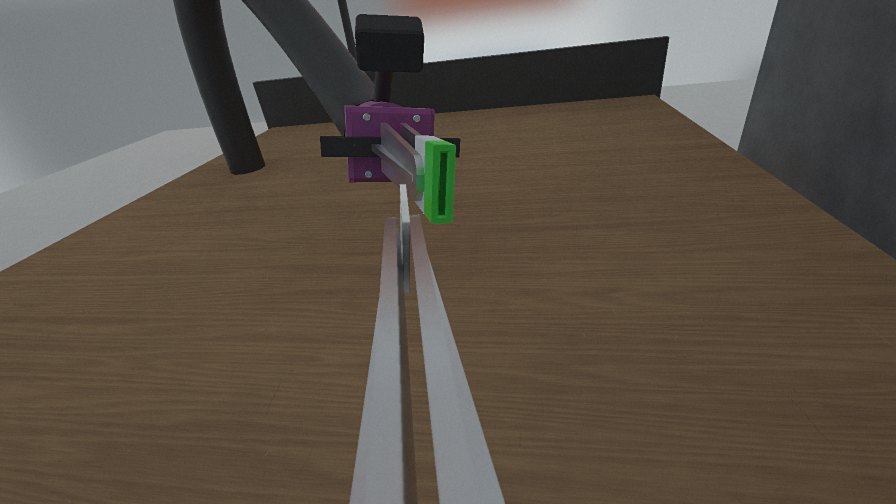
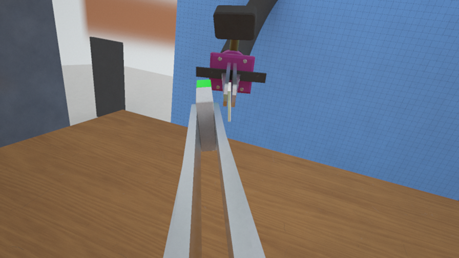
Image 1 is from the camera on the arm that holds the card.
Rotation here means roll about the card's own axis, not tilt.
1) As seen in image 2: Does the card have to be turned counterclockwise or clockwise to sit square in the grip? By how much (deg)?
5° clockwise
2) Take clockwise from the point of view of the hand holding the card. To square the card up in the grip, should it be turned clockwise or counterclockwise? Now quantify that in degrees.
5° counterclockwise
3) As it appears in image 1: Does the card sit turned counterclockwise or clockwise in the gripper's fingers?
Clockwise
